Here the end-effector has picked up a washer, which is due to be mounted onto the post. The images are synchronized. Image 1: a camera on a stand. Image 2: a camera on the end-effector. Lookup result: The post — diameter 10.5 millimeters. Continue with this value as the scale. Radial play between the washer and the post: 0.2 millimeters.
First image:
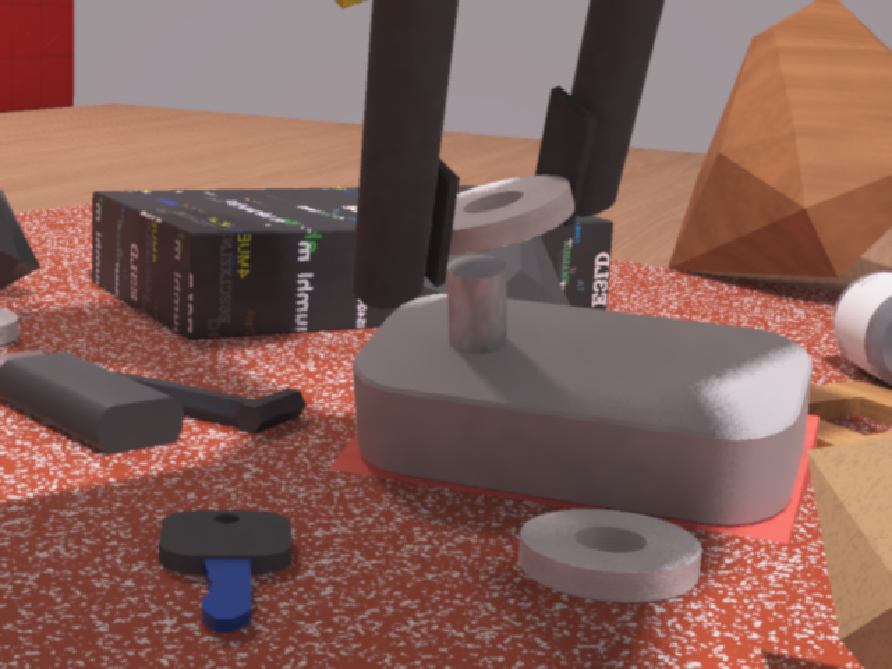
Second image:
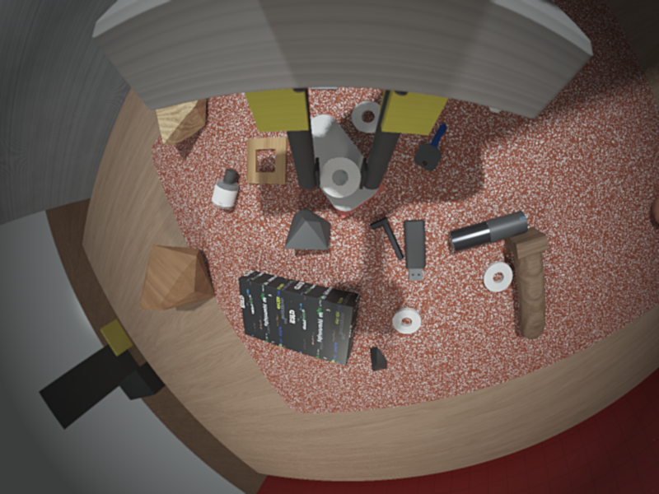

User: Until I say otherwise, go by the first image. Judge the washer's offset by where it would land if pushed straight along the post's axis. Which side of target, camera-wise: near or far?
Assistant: Far.
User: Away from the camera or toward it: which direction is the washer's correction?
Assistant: Toward the camera.
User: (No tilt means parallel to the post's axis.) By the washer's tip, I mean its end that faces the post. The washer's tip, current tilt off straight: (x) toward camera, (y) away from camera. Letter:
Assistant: x
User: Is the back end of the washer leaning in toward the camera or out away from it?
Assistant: away
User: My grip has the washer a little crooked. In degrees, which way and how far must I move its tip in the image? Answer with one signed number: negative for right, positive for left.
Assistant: 14°
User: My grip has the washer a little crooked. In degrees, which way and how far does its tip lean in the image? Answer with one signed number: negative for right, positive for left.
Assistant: -14°
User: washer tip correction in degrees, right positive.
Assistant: -14
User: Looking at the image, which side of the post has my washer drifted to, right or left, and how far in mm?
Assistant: Right, 4.2 mm
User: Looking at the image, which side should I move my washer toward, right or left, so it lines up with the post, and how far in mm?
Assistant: Left, 4.2 mm
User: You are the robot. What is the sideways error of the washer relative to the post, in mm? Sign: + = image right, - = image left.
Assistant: +4.2 mm
